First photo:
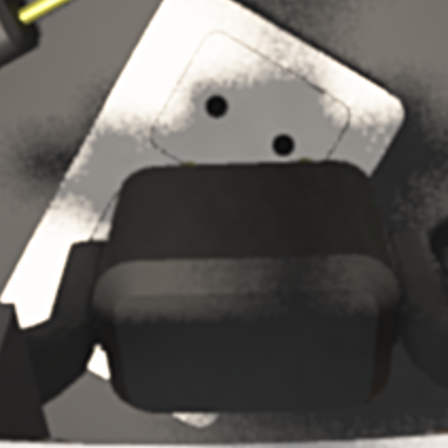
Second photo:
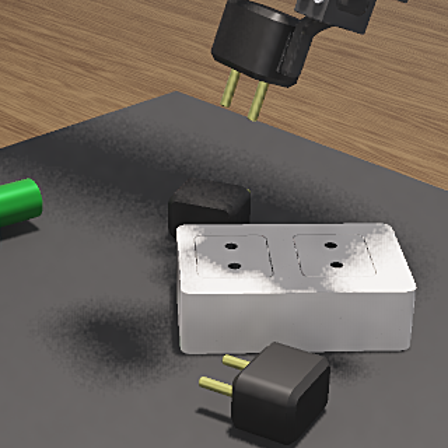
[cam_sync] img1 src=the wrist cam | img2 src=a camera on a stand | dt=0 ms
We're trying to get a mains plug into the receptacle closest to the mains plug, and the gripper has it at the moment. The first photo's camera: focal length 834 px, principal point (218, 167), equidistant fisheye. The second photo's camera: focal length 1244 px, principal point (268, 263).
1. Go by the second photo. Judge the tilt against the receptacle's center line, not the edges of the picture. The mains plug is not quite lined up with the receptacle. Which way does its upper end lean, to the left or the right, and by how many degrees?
To the right, 17°
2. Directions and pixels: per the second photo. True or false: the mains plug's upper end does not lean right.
false
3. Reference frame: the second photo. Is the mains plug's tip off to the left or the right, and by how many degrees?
The left, 17°
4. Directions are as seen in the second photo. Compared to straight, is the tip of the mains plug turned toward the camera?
Yes
